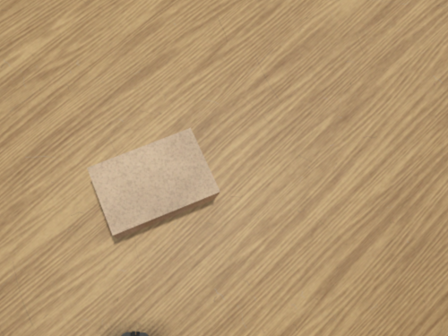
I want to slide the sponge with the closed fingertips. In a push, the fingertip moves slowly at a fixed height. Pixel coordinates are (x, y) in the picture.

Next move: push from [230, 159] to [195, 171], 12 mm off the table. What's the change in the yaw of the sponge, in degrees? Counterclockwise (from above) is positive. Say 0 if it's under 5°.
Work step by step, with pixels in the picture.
In the picture, it goes mostly left.
The center of mass is at [153, 184].
The push's line passes through the center of mass.
Pushing left, through the center of mass, slides it with almost no turn.
Answer: 0
